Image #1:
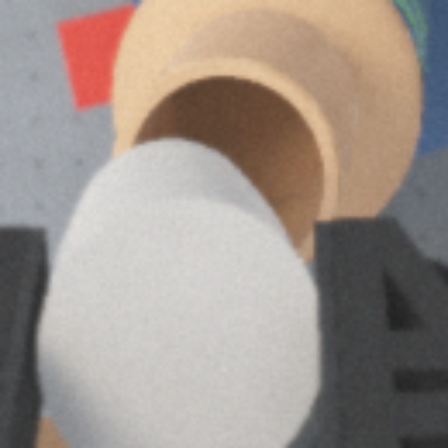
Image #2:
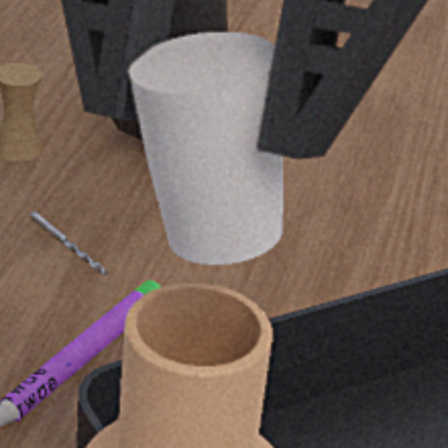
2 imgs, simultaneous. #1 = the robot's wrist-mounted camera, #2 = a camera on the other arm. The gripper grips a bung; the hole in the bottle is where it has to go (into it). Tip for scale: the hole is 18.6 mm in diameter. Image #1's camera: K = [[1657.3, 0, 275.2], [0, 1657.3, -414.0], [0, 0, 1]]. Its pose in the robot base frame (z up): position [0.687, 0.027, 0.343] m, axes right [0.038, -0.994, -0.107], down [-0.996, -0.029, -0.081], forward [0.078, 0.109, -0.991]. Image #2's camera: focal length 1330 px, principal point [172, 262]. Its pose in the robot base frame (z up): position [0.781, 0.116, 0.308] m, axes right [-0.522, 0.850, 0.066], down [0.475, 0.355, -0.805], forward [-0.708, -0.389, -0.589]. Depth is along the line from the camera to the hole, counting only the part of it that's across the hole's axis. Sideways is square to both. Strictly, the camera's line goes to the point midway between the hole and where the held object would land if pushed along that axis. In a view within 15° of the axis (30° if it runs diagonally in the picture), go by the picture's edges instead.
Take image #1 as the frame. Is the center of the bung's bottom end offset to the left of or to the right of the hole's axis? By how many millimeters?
Left, 1.9 mm
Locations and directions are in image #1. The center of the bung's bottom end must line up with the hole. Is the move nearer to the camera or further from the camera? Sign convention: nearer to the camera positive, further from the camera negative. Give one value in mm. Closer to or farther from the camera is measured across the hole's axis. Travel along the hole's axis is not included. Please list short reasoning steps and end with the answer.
Image #1: leading end at [168, 238], hole at [225, 177]
Image #2: leading end at [225, 233], hole at [198, 325]
Let g be the gap along the axis, d the offset away from image #1's camera, and s the offset to the right in image #1
s ≈ -1.9 mm
In image #1 it looks 6.5 mm out along the axis: 0.29 g + 0.96 d + 0.02 s = 6.5
In image #2 it looks 13.1 mm out along the axis: 0.78 g + 0.38 d + 0.5 s = 13.1
Solving: g = 17.2 mm, d = 1.6 mm
=> 1.6
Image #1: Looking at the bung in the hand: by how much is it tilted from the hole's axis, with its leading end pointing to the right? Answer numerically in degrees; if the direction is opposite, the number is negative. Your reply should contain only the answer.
-10
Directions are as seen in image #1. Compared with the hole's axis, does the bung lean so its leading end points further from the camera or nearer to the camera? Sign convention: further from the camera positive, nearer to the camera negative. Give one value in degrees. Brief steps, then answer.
Leading end at [168, 238]
20 mm back along its center line: [178, 317]
If it were straight, that would be at [120, 325]
The difference has a component of 34.2 px nearer to the camera
At about 14.16 px/mm, that's 34.2 / 14.16 = 2.4 mm
Its tail end leans asin(2.4 / 20) = 7° that way, so its leading end points further from the camera
=> 7
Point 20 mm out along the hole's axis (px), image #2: [210, 213]
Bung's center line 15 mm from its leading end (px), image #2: [213, 138]
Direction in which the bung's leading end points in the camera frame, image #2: [0.13, 0.84, 0.52]
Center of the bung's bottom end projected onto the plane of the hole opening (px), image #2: [214, 329]
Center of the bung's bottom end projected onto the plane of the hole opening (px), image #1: [199, 181]
